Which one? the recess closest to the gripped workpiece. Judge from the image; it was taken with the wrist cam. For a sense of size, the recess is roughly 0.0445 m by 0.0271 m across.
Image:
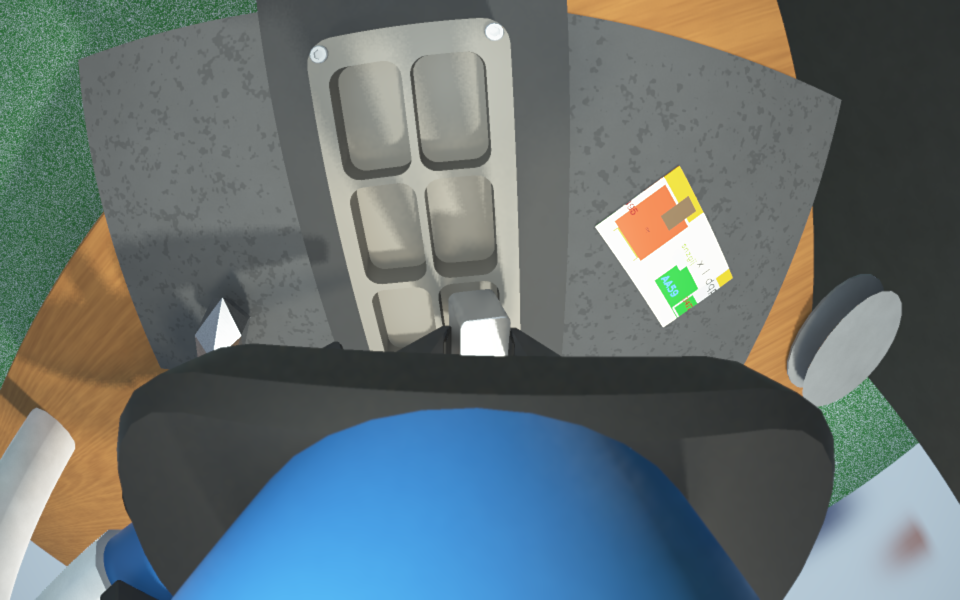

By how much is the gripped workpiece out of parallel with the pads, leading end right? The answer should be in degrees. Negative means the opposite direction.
-16
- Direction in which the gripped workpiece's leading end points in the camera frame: [-0.26, -0.50, 0.83]
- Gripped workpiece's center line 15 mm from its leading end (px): x=479, y=346

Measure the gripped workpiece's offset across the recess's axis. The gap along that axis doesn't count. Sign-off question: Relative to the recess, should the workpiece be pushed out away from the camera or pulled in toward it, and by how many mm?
Out away from the camera, 1.8 mm

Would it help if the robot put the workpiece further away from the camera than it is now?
Yes
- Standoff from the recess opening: 5.0 mm

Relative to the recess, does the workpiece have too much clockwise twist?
Yes.
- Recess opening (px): x=471, y=323

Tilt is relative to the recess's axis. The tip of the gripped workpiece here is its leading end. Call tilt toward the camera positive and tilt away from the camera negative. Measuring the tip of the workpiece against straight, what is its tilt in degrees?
-2°

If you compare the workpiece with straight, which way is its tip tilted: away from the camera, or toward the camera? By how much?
Away from the camera, 2 degrees
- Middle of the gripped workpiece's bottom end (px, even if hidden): x=471, y=326

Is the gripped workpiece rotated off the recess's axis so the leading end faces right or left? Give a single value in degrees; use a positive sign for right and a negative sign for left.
-12

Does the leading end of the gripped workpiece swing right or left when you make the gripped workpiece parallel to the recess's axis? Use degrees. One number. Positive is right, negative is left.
12

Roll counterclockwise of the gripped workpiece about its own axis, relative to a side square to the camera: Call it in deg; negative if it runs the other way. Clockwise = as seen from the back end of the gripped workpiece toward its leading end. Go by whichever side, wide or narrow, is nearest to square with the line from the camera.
-20
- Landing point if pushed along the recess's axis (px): x=470, y=320
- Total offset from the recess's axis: 1.9 mm
